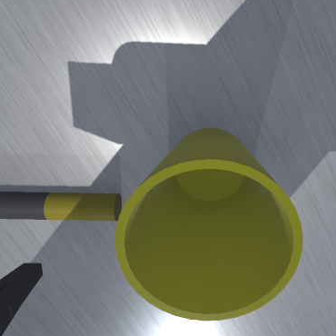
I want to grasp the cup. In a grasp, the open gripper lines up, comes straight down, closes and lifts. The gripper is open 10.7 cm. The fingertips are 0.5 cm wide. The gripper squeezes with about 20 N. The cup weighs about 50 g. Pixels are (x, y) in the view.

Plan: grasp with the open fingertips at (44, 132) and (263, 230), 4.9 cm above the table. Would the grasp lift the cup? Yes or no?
No
